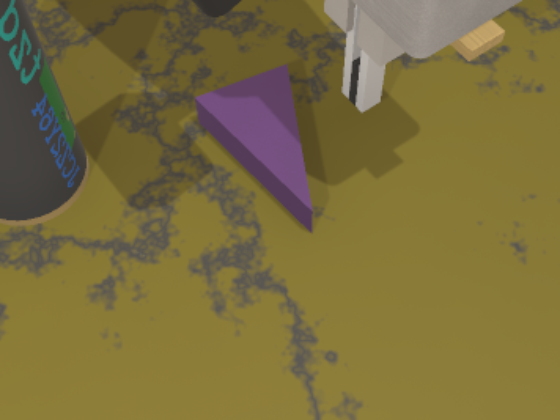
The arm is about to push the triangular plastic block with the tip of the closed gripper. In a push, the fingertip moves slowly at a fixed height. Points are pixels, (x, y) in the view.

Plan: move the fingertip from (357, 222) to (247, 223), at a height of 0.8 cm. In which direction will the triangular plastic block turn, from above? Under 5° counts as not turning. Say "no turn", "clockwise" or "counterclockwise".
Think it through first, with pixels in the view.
In the view, it goes mostly left.
The center of mass is at (264, 134).
The push's line passes below the center of mass.
Pushing left, below the center of mass, turns it clockwise.
Answer: clockwise
